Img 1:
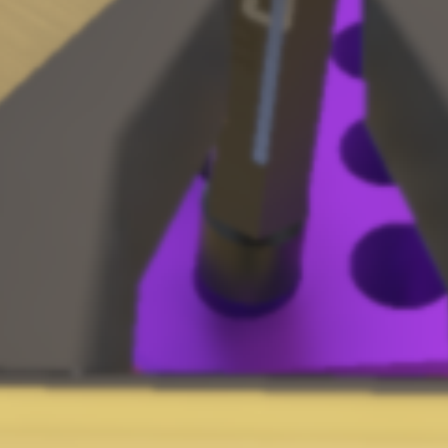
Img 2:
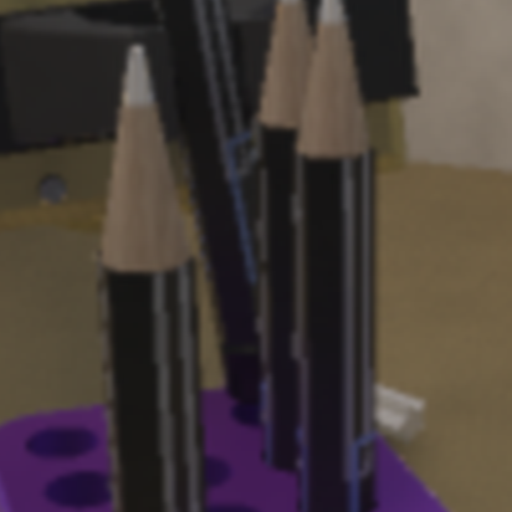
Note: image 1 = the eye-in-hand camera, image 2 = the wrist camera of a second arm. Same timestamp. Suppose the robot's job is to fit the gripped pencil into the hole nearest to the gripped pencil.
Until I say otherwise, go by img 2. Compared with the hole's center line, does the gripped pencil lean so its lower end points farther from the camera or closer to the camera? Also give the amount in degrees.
2° farther
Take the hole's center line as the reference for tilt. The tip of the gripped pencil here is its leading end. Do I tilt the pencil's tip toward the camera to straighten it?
Yes.
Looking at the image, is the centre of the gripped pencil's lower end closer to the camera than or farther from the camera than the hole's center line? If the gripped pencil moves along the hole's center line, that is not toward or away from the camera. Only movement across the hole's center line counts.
farther
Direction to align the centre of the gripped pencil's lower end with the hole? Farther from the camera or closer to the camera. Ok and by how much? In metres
0.001 m closer
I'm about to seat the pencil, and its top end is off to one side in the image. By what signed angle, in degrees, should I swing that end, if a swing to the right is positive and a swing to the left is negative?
8°
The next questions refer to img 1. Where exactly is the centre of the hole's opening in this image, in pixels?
(247, 273)
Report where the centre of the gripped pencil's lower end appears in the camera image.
(247, 266)
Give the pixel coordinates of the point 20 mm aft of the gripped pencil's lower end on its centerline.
(267, 111)
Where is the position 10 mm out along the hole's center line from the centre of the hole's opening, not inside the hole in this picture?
(240, 200)
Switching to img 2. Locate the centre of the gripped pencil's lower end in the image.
(261, 392)
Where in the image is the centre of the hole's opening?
(265, 412)
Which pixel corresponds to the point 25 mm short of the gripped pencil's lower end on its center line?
(231, 231)
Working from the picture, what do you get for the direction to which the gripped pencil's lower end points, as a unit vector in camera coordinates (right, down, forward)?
[0.15, 0.94, 0.31]
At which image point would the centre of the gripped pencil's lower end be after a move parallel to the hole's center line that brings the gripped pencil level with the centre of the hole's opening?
(261, 408)
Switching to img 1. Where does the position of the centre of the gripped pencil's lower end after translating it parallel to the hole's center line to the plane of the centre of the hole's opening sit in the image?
(249, 285)
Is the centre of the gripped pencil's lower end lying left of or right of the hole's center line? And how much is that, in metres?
0.000 m
